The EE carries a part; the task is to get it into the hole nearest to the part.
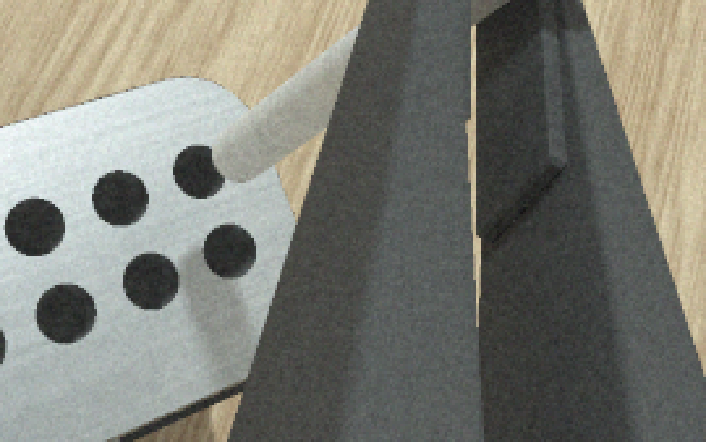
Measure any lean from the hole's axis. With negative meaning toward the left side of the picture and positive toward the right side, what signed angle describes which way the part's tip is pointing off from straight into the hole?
-6.4°
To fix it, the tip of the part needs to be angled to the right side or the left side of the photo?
It needs to be angled to the right side.
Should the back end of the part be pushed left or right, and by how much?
Left, 6.4°
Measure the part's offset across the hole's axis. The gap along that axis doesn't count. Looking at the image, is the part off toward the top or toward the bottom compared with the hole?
It's off toward the bottom of the image.
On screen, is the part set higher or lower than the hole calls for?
lower
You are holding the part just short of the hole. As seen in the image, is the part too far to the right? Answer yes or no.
No
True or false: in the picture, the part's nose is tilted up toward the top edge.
False
